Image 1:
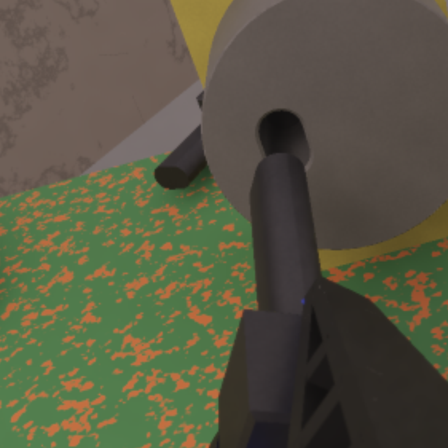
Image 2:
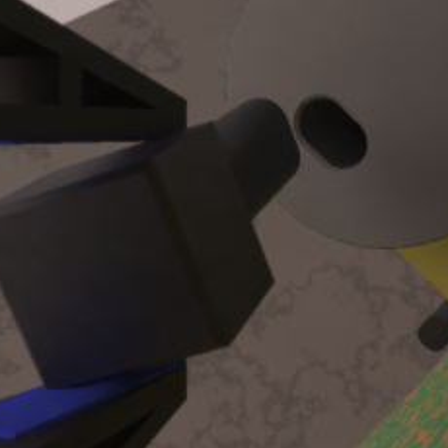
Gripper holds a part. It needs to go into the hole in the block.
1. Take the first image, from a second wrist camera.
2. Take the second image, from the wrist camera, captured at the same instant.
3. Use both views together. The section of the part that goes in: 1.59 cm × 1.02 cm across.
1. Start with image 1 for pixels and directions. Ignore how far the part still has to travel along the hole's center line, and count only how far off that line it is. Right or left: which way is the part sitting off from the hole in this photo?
left

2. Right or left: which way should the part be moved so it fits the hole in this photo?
right

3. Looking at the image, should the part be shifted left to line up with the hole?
No

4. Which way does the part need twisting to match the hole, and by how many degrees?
Counterclockwise, 30°

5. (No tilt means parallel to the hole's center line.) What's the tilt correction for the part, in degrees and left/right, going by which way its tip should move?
2° right

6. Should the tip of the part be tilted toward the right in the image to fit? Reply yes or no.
yes

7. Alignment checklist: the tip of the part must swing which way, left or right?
right

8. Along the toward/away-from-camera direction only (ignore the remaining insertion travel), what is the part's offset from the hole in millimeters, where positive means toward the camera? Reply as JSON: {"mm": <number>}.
{"mm": 2.4}

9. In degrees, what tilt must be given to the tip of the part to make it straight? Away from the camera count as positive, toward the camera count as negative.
+11°

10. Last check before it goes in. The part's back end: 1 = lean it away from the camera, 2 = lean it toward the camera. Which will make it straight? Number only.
2

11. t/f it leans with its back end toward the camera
false

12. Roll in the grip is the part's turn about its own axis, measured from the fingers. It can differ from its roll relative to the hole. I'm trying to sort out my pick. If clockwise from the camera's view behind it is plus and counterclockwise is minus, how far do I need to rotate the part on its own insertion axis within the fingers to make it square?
17°

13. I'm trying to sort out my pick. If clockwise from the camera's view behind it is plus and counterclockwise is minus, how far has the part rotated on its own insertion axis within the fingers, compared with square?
-17°
